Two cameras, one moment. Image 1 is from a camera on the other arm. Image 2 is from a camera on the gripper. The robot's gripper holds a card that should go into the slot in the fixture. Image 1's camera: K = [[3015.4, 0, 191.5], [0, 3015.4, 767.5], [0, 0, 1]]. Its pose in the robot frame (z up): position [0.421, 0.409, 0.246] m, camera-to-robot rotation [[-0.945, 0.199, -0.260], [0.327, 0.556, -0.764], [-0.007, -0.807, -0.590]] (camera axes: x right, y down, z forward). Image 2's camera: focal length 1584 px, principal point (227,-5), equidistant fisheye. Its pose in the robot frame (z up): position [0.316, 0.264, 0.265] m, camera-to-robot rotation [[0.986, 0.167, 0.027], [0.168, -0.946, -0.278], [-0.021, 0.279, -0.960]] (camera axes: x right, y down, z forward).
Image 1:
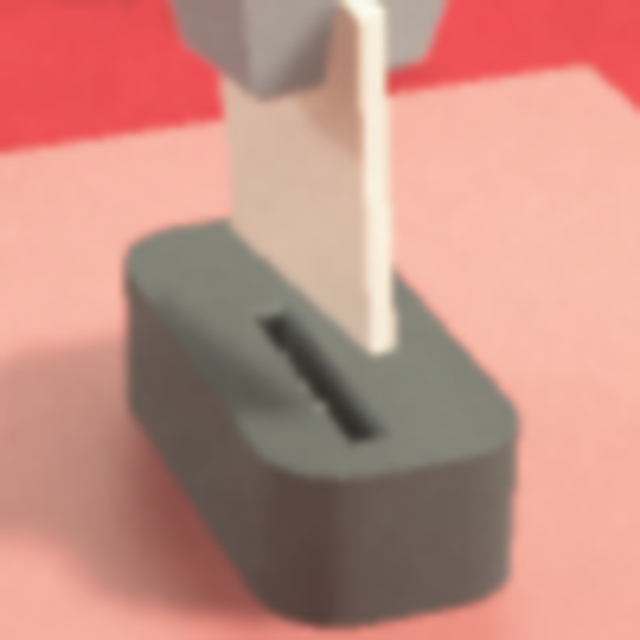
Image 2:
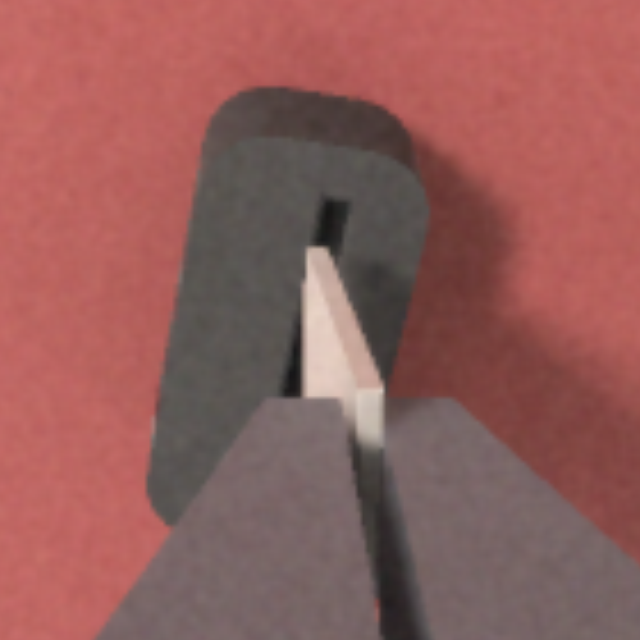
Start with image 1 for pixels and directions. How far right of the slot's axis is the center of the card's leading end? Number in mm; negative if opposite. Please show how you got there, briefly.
Leading end at (310,287), slot at (315,370)
Gap along the axis ≈ 7.3 mm
Pushed straight in, it lands at (308,361)
Its miss has a component of 6.9 px left
Scale that way ≈ 11.3 px/mm
Offset = 6.9 / 11.3 = 0.6 mm
Answer: -0.6

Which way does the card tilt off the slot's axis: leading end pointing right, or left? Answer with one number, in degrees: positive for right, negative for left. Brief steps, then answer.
Leading end at (310,287)
10 mm back along its center line: (304,188)
If it were straight, that would be at (311,182)
The difference has a component of 6.8 px left
At about 11.74 px/mm, that's 6.8 / 11.74 = 0.6 mm
Its rear end leans asin(0.6 / 10) = 3° that way, so its leading end points right
Answer: 3

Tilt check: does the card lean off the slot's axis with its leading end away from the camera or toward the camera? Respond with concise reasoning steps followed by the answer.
Leading end at (310,287)
10 mm back along its center line: (304,188)
If it were straight, that would be at (311,182)
The difference has a component of 5.8 px toward the camera
At about 5.1 px/mm, that's 5.8 / 5.1 = 1.1 mm
Its rear end leans asin(1.1 / 10) = 6° that way, so its leading end points away from the camera
Answer: away

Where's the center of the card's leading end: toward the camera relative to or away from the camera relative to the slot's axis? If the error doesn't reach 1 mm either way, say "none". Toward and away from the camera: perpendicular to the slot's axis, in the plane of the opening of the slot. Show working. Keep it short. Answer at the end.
Image 1: leading end at (310,287), slot at (315,370)
Image 2: leading end at (314,356), slot at (315,308)
Let g be the gap along the axis, d the offset away from image 1's camera, and s the offset to the right in image 1
s ≈ -0.6 mm
In image 1 it looks 7.2 mm out along the axis: 0.88 g + 0.48 d = 7.2
In image 2 it looks -0.5 mm across the axis (right is positive): -0.58 d - 0.81 s = -0.5
Solving: g = 7.3 mm, d = 1.7 mm
Answer: away

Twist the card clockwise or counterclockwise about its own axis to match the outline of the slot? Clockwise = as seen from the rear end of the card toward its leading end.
clockwise

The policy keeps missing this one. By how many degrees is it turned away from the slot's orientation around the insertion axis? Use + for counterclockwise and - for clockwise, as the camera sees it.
10°
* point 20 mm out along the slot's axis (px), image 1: (319,161)
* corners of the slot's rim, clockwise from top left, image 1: (253,312), (281,307), (381,433), (352,439)
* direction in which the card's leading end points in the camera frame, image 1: [0.07, 0.73, 0.68]
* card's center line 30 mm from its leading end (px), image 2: (363,506)
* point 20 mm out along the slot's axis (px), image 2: (321,406)
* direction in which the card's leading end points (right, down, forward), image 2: [-0.09, -0.21, 0.97]
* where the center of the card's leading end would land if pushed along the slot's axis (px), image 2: (312,323)
